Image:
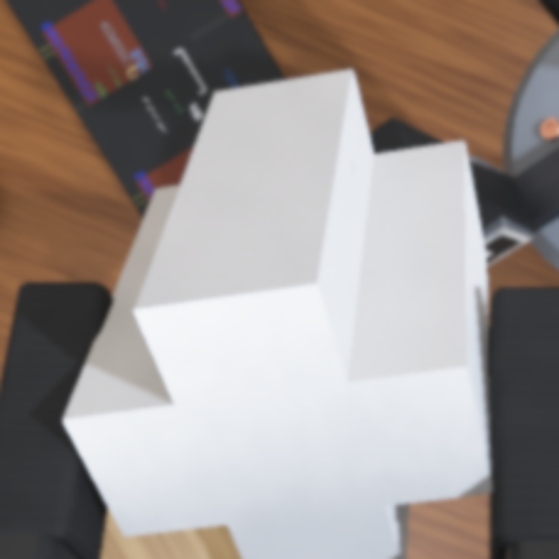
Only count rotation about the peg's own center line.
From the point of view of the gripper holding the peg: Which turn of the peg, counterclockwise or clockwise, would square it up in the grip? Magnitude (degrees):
11° clockwise

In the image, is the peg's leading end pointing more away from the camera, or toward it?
Away

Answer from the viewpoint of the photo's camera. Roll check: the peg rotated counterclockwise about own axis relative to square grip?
Yes

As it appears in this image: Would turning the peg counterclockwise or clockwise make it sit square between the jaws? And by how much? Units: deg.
11° clockwise

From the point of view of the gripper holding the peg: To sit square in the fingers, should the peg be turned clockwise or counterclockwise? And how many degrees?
11° clockwise
